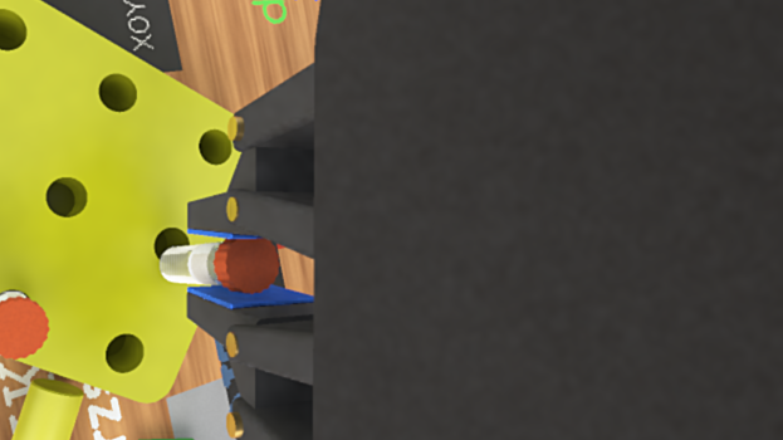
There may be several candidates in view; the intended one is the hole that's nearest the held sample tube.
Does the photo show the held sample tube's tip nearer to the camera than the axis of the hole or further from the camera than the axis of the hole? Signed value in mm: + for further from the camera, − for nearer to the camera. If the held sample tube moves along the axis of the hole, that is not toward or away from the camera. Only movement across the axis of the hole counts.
2
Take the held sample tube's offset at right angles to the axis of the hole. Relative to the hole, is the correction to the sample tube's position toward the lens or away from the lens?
Toward the lens
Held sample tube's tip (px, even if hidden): [175, 264]
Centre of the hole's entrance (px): [172, 246]
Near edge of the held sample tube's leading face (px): [160, 262]
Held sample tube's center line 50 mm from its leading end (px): [245, 263]
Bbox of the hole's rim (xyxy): [153, 227, 189, 264]
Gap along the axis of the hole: 1 mm
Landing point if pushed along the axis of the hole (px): [174, 264]
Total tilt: 4 degrees
